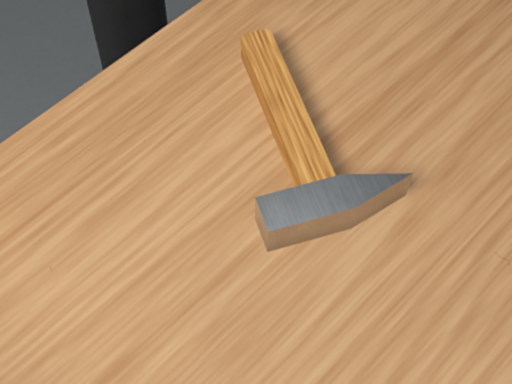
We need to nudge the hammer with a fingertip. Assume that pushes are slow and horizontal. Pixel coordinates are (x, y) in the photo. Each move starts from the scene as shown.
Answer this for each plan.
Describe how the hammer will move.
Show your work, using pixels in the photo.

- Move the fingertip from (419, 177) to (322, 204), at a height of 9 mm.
Center of mass: (318, 199)
Looking along the push, its line passes 1 mm left of the center of mass.
The fingertip meets that side 74° from head-on, so it slides along it, and the force ends up left of the center of mass.
That turns it clockwise.
Answer: It slides, and turns clockwise by about 10° (seen from above).

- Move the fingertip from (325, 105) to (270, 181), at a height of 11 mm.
Center of mass: (318, 199)
Looking along the push, its line passes 41 mm right of the center of mass.
Pushing on the right turns it counterclockwise.
Answer: It slides, and turns counterclockwise by about 50° (seen from above).

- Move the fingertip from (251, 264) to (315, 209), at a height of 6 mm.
Center of mass: (318, 199)
Looking along the push, its line passes 1 mm right of the center of mass.
That leaves almost no lever to turn it.
Answer: It slides along with almost no turn.
